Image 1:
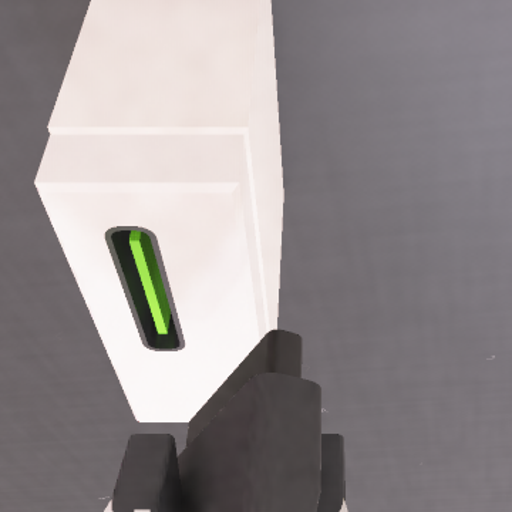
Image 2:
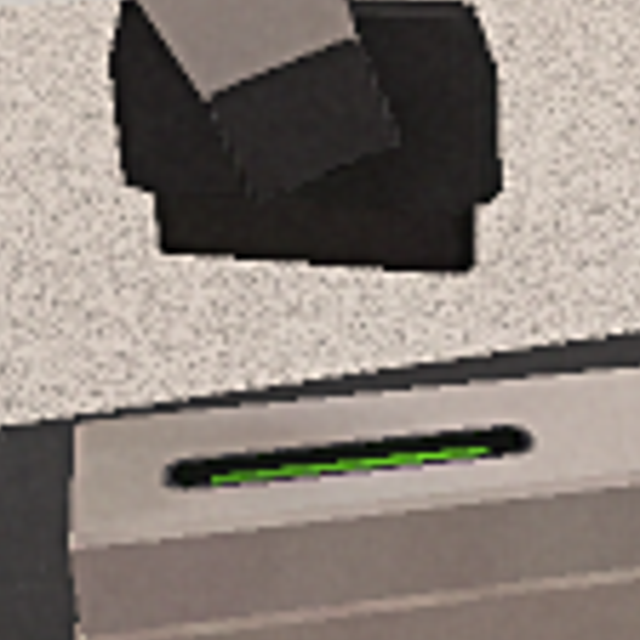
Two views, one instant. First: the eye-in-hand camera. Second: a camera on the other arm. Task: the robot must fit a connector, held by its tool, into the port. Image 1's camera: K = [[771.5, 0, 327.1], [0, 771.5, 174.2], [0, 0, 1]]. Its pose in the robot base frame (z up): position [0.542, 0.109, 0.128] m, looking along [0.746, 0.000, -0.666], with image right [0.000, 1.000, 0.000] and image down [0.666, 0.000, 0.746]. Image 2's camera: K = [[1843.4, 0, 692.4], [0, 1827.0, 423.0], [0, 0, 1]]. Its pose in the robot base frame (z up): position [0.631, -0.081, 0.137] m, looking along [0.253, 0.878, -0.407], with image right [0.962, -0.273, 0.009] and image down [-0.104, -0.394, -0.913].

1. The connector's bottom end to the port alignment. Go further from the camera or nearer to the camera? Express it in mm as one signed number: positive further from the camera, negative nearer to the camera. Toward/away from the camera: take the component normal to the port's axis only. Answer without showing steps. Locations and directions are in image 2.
-15.4
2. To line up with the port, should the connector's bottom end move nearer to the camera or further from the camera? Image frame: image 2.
nearer
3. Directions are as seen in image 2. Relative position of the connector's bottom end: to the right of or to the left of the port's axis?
left
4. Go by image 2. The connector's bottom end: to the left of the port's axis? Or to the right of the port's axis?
left
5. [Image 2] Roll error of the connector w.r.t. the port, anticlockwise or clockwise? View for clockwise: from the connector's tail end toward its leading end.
clockwise
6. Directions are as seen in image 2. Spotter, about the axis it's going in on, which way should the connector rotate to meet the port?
Counterclockwise
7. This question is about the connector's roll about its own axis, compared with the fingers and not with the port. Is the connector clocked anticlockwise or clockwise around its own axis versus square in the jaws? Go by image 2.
clockwise
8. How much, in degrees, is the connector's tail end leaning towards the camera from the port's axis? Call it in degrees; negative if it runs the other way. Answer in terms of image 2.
0
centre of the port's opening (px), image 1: (148, 295)
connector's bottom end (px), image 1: (240, 383)
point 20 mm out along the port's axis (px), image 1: (126, 418)
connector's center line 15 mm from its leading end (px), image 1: (232, 490)
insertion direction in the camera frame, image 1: [0.00, -0.75, 0.67]
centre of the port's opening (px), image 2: (351, 457)
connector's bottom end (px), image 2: (317, 257)
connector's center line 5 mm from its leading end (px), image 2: (313, 209)
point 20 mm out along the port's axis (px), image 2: (337, 259)
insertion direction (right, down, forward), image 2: [-0.01, 0.91, 0.41]
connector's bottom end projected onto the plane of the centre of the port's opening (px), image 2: (328, 396)
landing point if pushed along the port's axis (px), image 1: (248, 293)
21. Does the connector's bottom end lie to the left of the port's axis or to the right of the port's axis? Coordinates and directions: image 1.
right
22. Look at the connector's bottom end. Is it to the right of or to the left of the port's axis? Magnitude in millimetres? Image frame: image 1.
right, 15.1 mm
